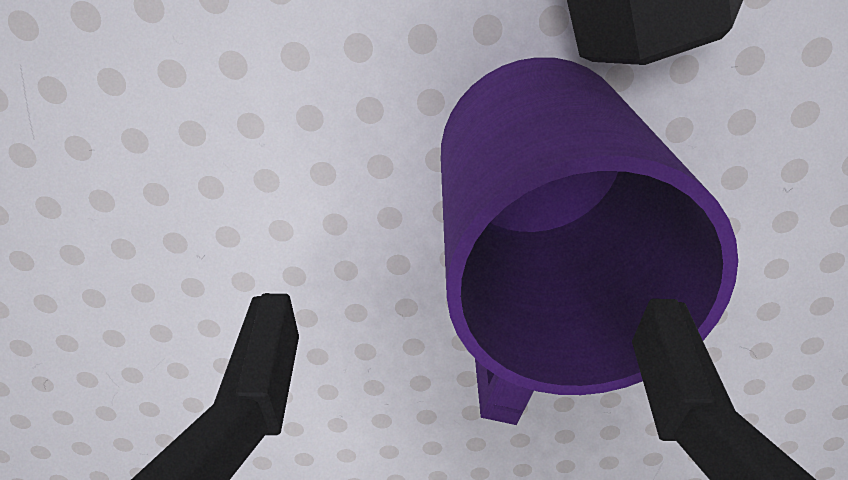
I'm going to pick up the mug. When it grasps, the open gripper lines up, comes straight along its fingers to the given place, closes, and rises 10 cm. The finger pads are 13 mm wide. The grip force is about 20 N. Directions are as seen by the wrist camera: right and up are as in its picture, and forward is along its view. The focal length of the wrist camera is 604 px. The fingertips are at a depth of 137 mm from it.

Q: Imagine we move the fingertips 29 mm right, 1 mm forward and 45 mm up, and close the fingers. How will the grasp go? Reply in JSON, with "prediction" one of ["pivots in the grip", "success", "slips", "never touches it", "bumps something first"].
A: {"prediction": "slips"}

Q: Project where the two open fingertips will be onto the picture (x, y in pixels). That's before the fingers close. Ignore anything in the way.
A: (425, 118) and (767, 123)

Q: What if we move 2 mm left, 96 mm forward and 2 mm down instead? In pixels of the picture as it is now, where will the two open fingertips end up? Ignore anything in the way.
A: (344, 289) and (546, 292)

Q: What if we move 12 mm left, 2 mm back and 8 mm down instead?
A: (239, 354) and (588, 359)

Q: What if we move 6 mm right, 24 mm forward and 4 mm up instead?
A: (336, 290) and (628, 294)

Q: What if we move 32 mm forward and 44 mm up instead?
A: (319, 142) and (598, 146)
